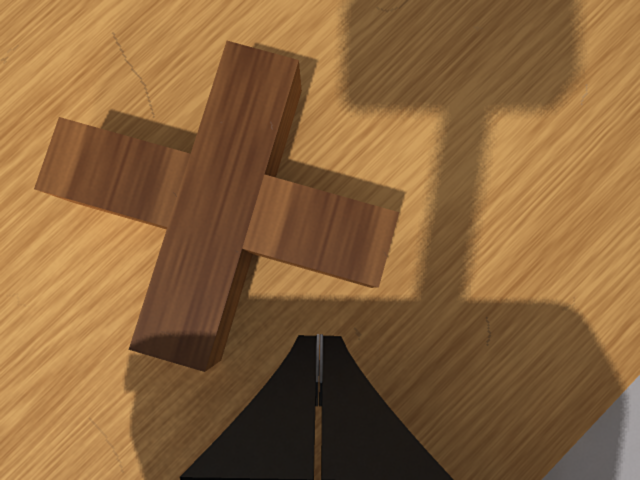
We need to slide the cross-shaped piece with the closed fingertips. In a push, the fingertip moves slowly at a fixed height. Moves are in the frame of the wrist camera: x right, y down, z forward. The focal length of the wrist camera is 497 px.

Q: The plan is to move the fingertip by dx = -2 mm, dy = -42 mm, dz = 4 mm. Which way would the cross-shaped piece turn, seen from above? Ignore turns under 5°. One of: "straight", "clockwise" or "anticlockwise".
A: anticlockwise

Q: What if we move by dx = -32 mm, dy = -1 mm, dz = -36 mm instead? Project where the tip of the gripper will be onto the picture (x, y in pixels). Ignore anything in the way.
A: [154, 382]

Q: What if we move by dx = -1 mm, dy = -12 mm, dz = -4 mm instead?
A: [316, 302]
